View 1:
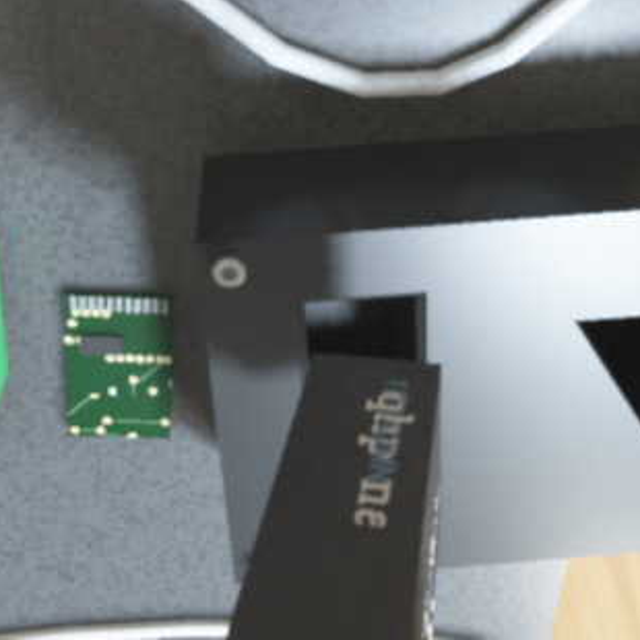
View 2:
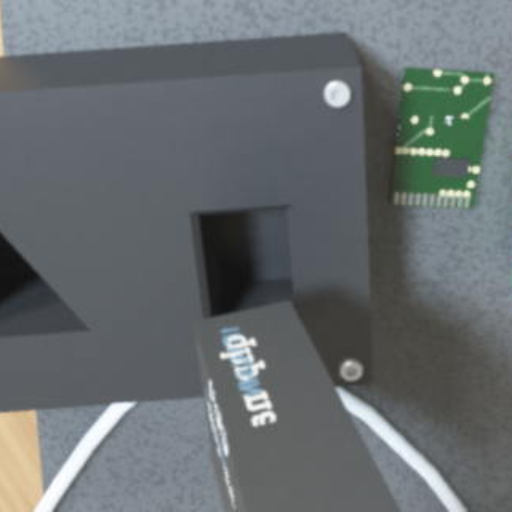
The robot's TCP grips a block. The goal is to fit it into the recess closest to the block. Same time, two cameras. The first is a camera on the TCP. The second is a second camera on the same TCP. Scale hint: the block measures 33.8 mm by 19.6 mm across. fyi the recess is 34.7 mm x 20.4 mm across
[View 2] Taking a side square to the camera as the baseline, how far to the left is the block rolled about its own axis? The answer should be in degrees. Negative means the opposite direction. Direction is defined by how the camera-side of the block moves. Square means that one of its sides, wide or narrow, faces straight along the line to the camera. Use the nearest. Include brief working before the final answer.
Across its leading end, its midline runs from [203, 392] to [295, 369]
Square to the camera, that would run from [204, 399] to [293, 361]
So it's rolled about 11° to the right
=> -11

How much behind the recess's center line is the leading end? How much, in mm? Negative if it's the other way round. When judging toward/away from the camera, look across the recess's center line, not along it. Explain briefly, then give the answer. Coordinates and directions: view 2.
View 2: leading end at [249, 380], recess at [248, 281]
View 1: leading end at [378, 443], recess at [364, 381]
Let g be the gap along the axis, d the offset away from view 2's camera, and s the offset to the right in view 2
s ≈ 1.5 mm
In view 2 it looks 20.1 mm out along the axis: 0.52 g + 0.86 d - 0.01 s = 20.1
In view 1 it looks 9.8 mm out along the axis: 0.63 g - 0.75 d - 0.2 s = 9.8
Solving: g = 25.5 mm, d = 8.0 mm
=> 8.0

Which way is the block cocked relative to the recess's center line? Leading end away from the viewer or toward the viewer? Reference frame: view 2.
away

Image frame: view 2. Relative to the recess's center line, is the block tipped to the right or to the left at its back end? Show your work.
Leading end at [249, 380]
30 mm back along its center line: [289, 489]
If it were straight, that would be at [243, 498]
The difference has a component of 44.8 px to the right
At about 5.93 px/mm, that's 44.8 / 5.93 = 7.6 mm
Its back end leans asin(7.6 / 30) = 15° that way, so its leading end points to the left
=> right
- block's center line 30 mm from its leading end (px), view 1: [349, 603]
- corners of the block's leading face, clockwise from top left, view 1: [313, 352], [441, 362], [440, 529], [323, 515]
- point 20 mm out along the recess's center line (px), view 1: [377, 457]
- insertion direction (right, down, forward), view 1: [-0.04, -0.41, 0.91]
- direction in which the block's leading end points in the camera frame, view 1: [0.21, -0.41, 0.88]
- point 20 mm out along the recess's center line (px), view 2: [245, 331]
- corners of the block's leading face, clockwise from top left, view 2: [193, 321], [289, 299], [300, 433], [211, 457]
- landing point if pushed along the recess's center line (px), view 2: [253, 310]
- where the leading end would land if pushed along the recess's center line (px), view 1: [360, 346]

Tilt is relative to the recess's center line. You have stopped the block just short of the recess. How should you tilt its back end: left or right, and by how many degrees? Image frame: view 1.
Right, 15°

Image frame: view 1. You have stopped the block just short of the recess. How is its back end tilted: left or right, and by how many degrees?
Left, 15°
